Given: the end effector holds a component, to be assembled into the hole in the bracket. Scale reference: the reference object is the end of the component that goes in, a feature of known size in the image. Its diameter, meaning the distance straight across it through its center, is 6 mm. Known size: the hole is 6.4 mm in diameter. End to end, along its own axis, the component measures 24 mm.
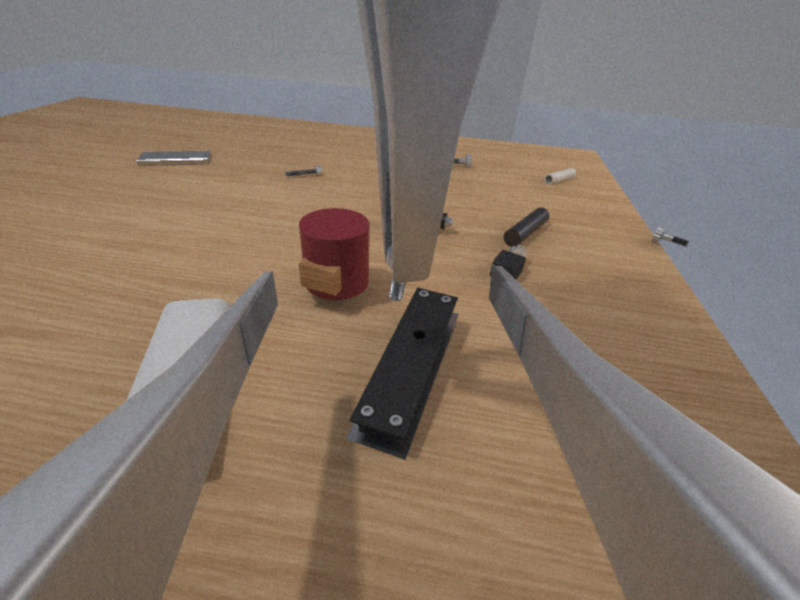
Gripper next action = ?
Swing the component's back end 8° left, pivoting on its leading end. Shift the component 12 mm right and 4 mm away from the camera. Then guide it straight in.

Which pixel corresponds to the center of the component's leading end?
[395, 297]

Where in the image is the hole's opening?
[419, 334]

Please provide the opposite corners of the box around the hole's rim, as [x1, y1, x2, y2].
[412, 329, 425, 339]

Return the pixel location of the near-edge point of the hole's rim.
[419, 339]

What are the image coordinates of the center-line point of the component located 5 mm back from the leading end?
[397, 288]

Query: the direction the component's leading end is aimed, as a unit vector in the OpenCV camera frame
[-0.16, 0.73, 0.67]

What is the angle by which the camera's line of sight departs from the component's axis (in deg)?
48

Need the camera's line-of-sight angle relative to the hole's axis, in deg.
44

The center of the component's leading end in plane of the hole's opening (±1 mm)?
No

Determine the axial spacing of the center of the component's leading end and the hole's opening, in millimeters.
27

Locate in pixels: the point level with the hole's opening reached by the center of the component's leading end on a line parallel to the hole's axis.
[394, 338]

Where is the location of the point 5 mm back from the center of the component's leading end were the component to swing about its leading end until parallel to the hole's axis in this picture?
[396, 288]

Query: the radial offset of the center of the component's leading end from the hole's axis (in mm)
12

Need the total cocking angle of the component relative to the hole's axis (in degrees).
8
